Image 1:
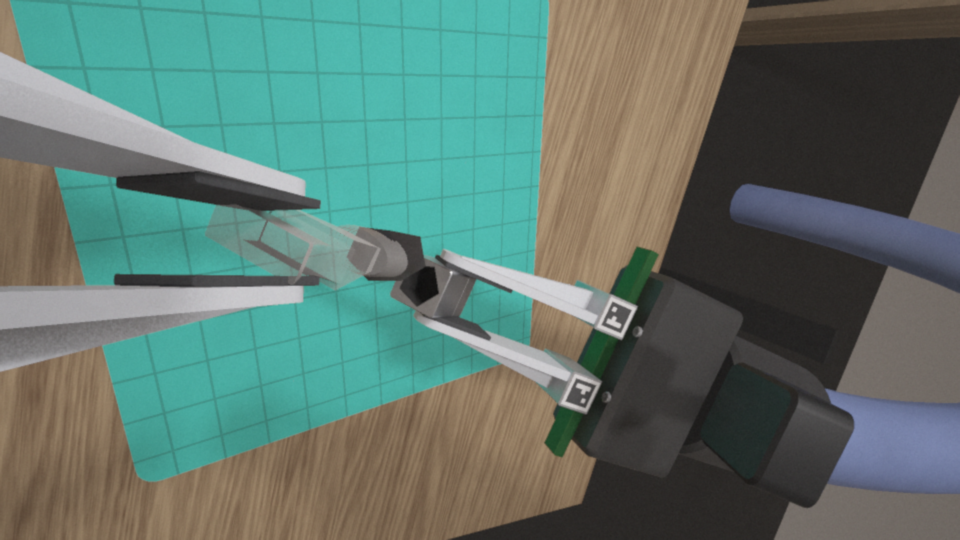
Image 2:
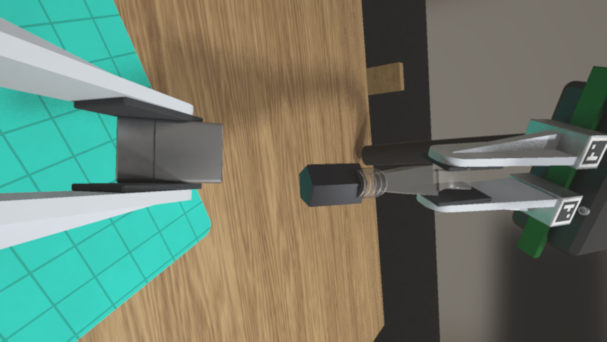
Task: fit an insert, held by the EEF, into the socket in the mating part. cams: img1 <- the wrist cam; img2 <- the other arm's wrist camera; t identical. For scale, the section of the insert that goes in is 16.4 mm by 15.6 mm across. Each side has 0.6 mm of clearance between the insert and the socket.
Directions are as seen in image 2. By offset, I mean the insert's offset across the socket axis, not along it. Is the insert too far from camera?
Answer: No
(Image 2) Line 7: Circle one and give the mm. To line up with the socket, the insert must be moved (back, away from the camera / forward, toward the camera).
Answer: Back, away from the camera, 5 mm
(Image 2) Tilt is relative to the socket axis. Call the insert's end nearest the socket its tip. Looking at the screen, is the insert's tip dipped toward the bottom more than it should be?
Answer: Yes
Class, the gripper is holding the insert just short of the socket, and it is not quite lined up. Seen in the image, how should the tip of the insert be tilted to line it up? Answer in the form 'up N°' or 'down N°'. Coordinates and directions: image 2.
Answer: up 2.9°
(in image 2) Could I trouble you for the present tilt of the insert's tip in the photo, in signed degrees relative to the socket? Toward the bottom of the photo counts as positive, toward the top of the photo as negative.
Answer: +2.9°
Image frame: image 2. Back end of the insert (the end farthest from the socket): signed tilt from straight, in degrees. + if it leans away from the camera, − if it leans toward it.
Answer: -2.0°
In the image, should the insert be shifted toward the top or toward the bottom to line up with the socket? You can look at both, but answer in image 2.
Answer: Toward the top
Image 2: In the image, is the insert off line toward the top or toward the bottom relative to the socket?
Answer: Toward the bottom
